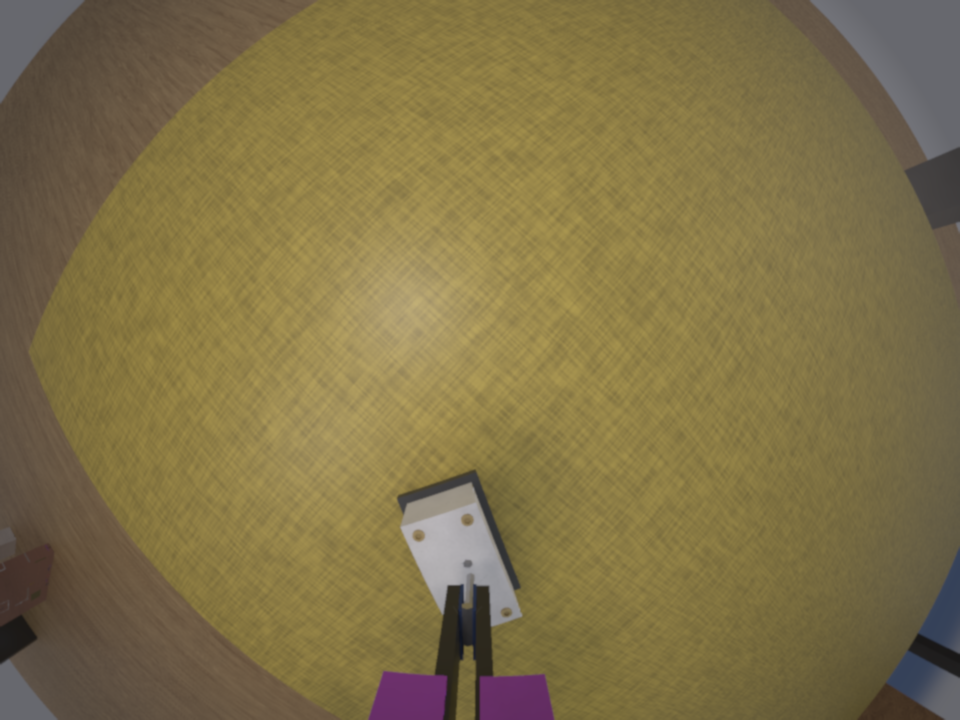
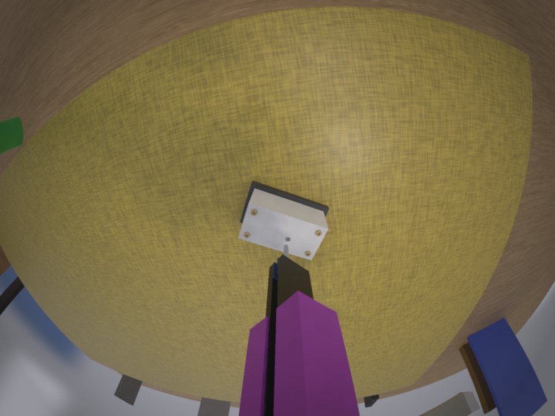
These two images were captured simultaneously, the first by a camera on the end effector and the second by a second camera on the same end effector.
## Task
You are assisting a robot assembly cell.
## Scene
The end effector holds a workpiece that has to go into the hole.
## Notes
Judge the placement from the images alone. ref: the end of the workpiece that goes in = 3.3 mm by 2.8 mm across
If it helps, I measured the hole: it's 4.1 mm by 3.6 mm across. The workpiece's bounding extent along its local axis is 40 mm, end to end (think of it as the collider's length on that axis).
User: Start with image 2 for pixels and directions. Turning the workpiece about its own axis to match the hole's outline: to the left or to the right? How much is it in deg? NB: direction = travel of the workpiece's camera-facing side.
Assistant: Hard to tell from this view: somewhere between 27.0 degrees left and 5.0 degrees right. A closer look or another angle would help.

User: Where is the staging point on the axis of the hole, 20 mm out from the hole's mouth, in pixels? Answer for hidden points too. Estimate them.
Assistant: (287, 256)

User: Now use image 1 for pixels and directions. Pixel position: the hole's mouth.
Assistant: (467, 564)

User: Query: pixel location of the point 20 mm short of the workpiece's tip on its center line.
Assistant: (469, 605)

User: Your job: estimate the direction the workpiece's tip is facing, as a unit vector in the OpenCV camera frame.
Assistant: [0.00, 0.00, 1.00]

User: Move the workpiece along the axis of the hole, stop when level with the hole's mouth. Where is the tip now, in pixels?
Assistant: (469, 565)

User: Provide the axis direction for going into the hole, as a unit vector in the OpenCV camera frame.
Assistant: [-0.08, 0.02, 1.00]

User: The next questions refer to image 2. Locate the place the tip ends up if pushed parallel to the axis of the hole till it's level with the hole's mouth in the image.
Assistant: (286, 239)

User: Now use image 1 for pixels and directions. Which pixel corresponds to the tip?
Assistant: (470, 576)

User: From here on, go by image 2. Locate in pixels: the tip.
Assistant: (286, 246)

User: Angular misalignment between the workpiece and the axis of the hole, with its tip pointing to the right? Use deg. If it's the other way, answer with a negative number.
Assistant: -2.0

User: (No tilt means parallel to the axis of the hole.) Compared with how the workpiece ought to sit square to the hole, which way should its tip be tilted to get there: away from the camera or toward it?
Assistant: Toward it

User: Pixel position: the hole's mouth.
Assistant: (287, 239)

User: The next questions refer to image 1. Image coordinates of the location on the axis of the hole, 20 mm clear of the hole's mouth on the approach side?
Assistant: (470, 590)

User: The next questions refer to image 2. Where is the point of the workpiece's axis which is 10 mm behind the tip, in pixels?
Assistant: (286, 253)
